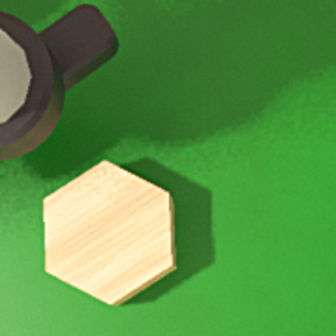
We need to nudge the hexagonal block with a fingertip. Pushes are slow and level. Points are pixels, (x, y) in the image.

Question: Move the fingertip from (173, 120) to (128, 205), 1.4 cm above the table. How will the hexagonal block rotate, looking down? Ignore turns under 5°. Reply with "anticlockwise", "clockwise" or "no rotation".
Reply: no rotation
